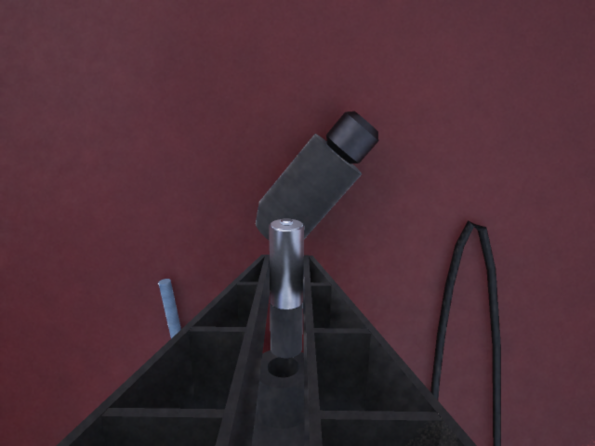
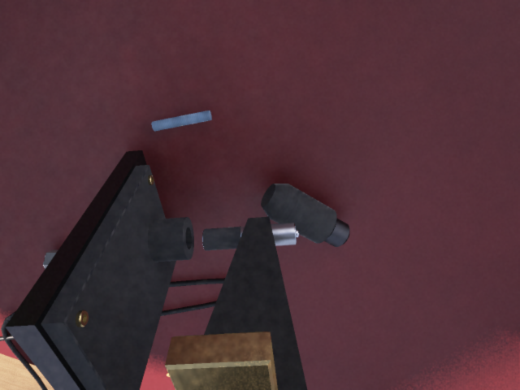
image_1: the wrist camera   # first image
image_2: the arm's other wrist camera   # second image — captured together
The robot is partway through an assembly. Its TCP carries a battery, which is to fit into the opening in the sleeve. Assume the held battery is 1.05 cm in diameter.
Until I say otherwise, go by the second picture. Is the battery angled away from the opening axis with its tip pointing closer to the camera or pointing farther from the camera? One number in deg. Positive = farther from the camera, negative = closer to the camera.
0
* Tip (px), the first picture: (286, 349)
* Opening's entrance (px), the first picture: (283, 366)
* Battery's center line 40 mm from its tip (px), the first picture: (286, 236)
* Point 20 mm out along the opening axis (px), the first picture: (283, 315)
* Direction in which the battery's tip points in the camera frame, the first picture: [-0.01, 0.95, 0.32]
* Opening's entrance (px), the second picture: (188, 238)
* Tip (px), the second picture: (204, 239)
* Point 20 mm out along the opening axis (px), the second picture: (229, 235)
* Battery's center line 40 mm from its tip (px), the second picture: (287, 234)
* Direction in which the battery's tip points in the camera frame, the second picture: [-1.00, 0.08, 0.06]
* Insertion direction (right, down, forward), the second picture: [-1.00, 0.08, 0.06]
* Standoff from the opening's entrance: 7.7 mm
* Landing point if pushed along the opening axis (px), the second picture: (188, 240)
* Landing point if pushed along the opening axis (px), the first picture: (286, 368)
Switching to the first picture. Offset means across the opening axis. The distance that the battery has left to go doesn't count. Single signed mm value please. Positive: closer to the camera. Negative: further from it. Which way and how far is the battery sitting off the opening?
0.9
